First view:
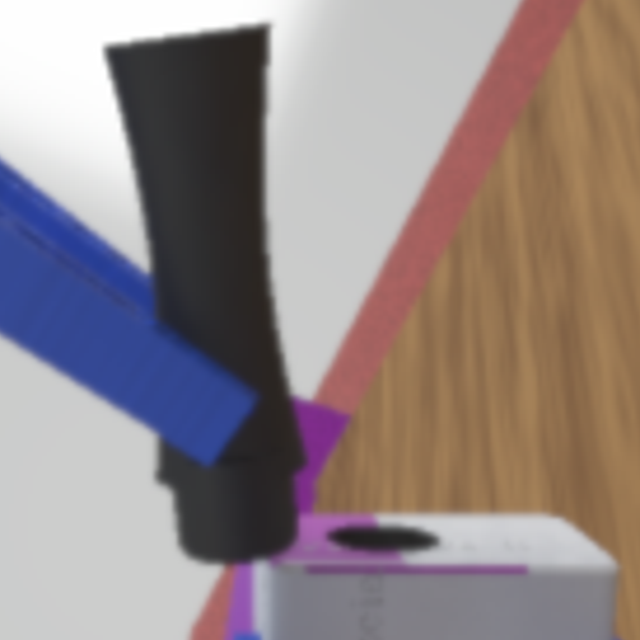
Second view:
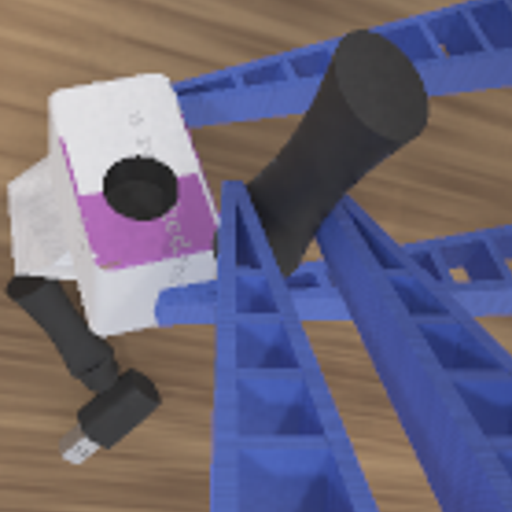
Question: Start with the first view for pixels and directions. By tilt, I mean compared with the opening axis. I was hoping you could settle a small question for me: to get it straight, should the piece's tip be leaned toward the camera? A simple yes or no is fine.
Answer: Yes
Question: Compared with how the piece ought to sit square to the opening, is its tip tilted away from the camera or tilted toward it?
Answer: Away from the camera
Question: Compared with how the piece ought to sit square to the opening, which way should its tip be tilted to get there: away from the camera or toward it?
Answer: Toward it
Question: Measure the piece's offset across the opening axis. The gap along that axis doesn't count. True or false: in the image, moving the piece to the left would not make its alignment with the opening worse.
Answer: False
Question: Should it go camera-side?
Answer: No.
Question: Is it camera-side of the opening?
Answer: Yes.
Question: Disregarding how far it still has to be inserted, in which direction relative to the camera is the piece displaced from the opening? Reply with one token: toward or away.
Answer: toward
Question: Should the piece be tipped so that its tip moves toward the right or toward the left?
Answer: Its tip should move toward the left.
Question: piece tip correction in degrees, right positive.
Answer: -6
